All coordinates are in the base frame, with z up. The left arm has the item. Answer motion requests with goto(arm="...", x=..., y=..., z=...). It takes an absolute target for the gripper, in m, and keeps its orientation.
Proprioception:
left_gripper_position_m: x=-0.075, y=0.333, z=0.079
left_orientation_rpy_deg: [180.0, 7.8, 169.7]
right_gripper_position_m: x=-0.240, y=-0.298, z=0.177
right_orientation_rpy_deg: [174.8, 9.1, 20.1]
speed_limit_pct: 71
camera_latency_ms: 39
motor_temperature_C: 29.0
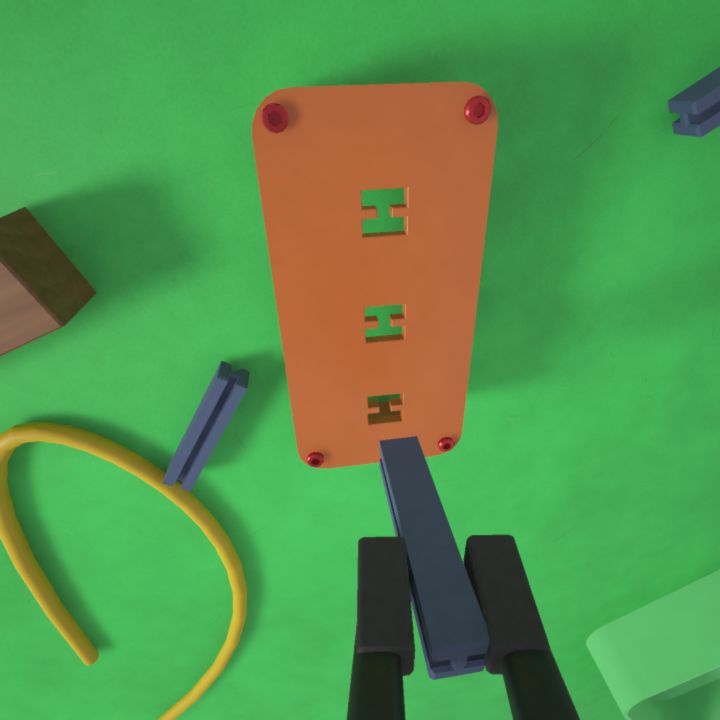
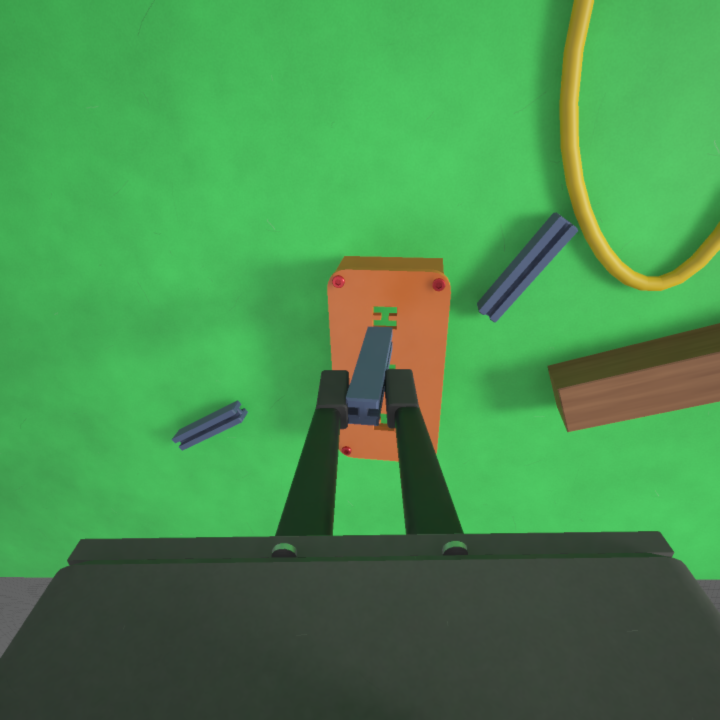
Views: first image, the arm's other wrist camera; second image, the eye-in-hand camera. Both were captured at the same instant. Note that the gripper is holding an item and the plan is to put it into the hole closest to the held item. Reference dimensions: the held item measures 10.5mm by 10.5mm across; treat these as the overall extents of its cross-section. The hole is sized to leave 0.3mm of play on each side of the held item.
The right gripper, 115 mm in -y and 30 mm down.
goto(arm="right", x=-0.240, y=-0.413, z=0.147)
